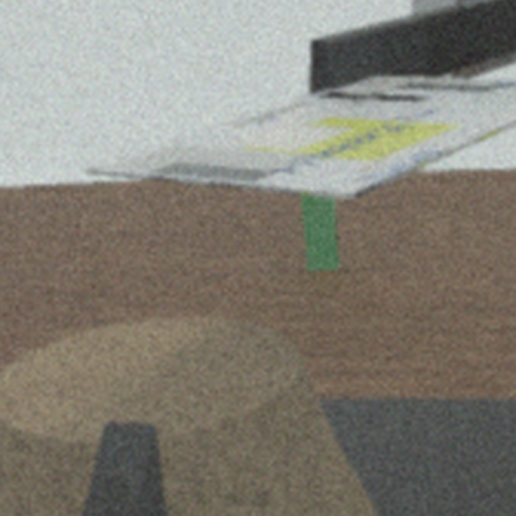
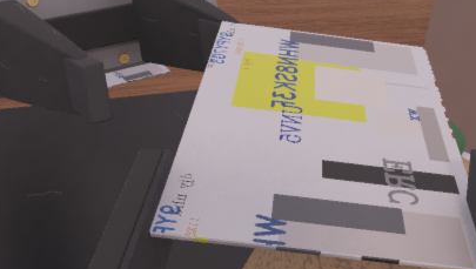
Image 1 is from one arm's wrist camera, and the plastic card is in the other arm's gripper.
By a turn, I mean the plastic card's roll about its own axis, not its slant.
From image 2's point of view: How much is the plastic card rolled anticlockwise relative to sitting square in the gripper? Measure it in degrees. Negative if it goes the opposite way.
-8

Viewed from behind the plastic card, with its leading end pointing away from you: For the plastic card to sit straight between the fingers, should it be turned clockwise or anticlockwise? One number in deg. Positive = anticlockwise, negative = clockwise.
8

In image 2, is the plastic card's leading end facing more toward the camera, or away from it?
away
